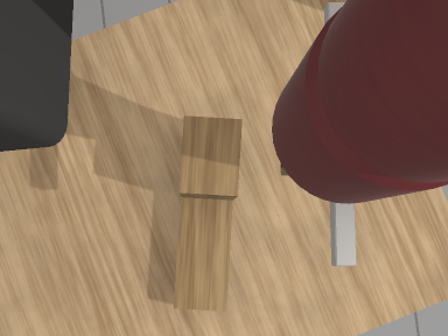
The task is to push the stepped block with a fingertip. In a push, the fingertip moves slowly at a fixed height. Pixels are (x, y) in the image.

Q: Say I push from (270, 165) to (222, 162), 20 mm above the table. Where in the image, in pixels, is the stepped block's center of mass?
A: (207, 193)

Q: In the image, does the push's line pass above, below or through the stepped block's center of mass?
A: Above it

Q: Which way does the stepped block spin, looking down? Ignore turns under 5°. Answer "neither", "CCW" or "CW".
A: CCW
